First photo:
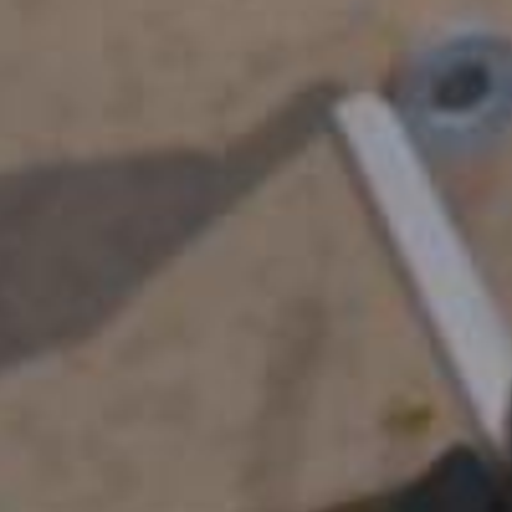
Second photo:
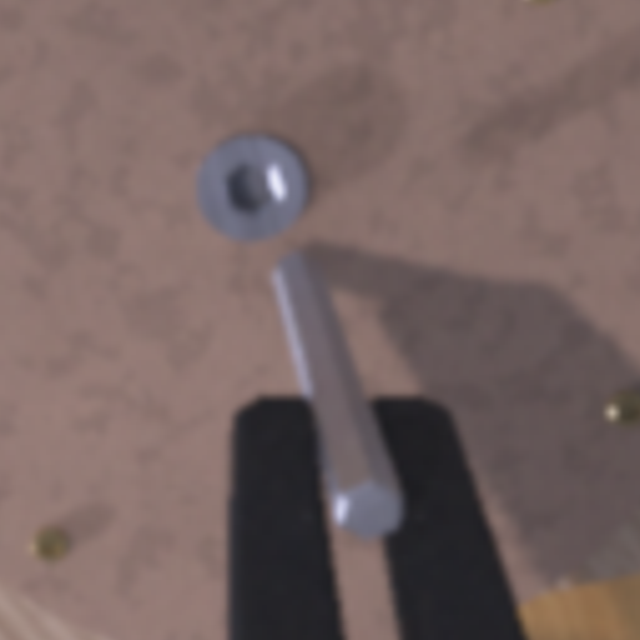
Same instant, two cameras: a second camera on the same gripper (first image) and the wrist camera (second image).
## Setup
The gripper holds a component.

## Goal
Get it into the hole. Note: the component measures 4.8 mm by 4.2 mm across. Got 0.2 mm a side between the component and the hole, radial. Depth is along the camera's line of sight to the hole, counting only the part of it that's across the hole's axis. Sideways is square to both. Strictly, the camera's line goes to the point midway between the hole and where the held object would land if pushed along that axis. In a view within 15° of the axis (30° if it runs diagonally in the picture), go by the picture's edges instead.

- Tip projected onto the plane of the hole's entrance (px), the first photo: (349, 104)
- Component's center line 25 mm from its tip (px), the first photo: (476, 361)
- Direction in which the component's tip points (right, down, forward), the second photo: [0.04, -0.38, 0.93]
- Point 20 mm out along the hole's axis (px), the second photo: (261, 247)
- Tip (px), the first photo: (356, 117)

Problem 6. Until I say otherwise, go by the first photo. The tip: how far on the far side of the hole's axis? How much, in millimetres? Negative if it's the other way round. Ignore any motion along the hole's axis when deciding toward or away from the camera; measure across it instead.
-5

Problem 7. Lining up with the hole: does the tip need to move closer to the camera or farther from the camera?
Farther
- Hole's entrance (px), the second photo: (251, 189)
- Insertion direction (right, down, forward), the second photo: [0.07, -0.33, 0.94]

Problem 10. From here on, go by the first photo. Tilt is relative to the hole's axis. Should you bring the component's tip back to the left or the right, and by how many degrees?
The left, 2.7°

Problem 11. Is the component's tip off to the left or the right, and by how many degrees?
The right, 2.7°
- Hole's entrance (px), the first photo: (463, 93)

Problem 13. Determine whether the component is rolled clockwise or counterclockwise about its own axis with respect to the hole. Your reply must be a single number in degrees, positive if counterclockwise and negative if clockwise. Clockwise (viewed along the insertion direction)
-17.5

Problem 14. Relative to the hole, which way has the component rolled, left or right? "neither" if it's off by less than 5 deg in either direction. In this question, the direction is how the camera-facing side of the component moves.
Right
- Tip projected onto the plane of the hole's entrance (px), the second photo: (295, 265)
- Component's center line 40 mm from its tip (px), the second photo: (353, 459)

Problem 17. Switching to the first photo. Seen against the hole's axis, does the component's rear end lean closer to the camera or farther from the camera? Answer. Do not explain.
Closer

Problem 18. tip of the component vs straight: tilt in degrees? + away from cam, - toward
+1.8°
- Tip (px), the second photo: (296, 270)

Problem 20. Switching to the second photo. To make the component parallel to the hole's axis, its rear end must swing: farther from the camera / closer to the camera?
Closer

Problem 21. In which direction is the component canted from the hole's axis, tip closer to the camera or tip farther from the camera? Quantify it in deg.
Closer, 3.1 deg
